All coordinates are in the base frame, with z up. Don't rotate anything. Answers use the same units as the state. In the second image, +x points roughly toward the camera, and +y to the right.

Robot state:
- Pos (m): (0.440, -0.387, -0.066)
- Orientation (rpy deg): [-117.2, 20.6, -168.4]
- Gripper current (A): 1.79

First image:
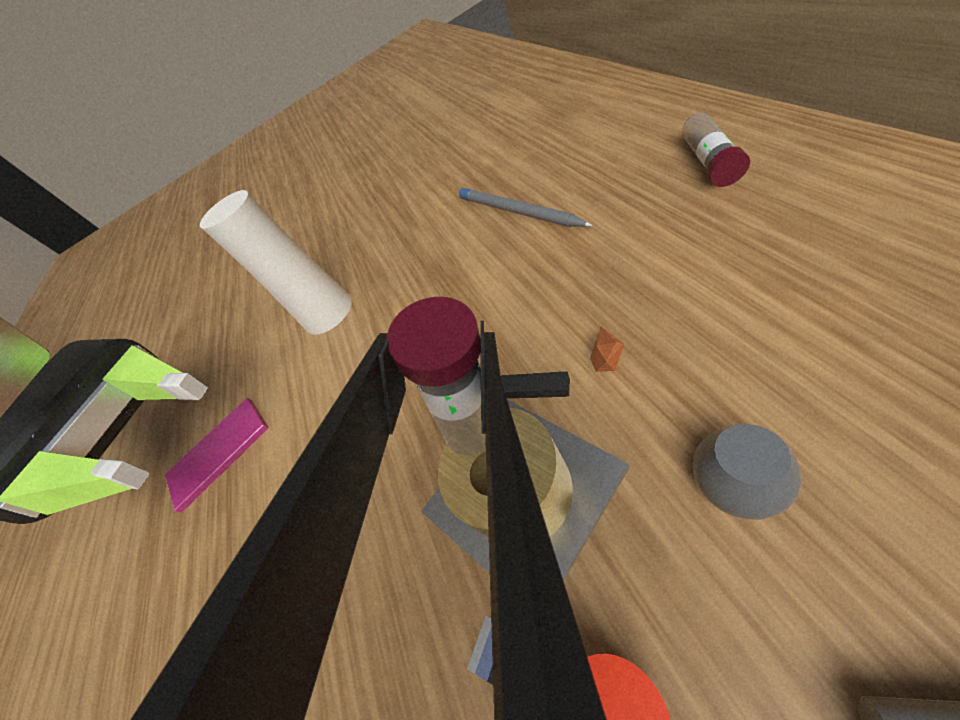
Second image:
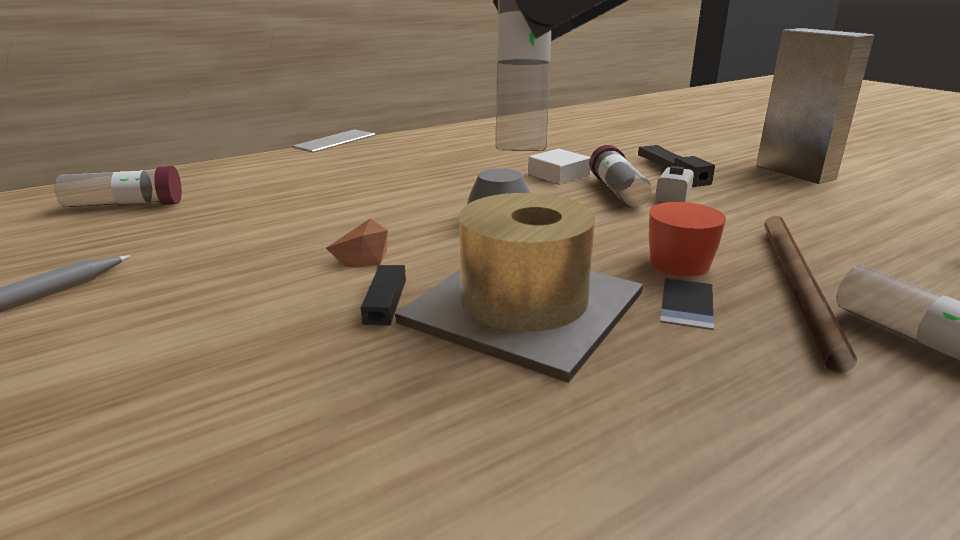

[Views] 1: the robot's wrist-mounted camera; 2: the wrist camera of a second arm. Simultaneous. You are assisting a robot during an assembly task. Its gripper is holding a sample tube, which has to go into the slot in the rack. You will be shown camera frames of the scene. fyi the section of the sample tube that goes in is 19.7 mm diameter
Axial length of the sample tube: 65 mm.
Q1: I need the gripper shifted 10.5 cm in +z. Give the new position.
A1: (0.440, -0.387, 0.039)
